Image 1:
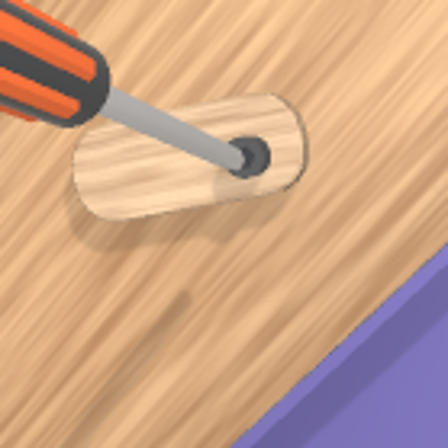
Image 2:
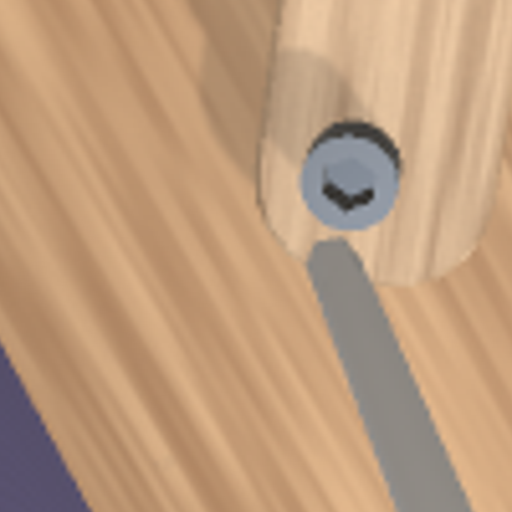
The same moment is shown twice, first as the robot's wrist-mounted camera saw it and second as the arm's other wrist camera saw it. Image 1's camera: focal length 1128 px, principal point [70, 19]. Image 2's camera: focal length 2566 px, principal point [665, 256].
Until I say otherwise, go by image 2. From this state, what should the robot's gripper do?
Tilt the grasped screwdriver's back end 12° left, pivoting on its tip. Turn it 14° counterclockwise, as seen from its back end. Shift the grasped screwdriver 2.9 mm toward the camera. Then push it straight in.
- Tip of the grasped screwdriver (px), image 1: [234, 160]
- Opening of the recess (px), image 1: [242, 157]
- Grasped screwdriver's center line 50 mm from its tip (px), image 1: [146, 119]
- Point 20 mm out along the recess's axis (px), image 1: [217, 163]
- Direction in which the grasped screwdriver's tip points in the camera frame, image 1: [0.43, 0.25, 0.87]
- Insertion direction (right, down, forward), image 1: [0.41, 0.05, 0.91]
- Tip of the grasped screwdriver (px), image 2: [332, 260]
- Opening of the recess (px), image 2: [349, 184]
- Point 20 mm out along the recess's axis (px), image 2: [334, 239]
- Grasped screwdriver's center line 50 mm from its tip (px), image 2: [419, 474]
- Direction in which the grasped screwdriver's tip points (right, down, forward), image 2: [-0.25, -0.31, 0.92]
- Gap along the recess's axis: 16.9 mm
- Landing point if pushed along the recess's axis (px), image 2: [344, 212]
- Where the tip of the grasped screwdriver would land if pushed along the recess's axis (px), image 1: [255, 155]
